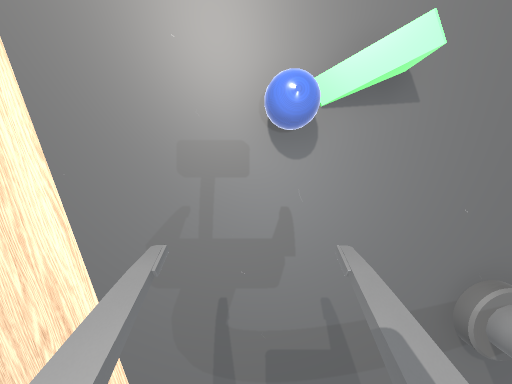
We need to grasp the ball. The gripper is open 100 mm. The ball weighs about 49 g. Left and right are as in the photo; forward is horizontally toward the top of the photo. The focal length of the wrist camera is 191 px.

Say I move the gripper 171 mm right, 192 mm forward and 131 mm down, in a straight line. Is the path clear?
No

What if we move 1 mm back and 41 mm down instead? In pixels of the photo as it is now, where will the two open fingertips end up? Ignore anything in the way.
[190, 230] and [313, 230]

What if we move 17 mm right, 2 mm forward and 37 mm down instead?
[210, 227] and [336, 227]

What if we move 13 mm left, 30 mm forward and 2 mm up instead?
[142, 198] and [317, 199]

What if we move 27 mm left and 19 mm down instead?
[141, 237] and [285, 238]
